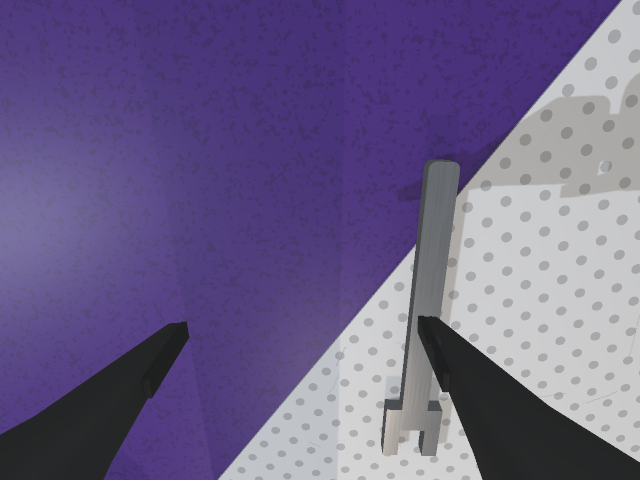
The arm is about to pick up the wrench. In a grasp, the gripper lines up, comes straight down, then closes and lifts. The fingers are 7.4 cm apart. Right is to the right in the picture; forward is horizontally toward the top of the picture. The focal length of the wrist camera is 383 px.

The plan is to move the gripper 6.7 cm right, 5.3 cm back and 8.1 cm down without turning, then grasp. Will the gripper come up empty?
No
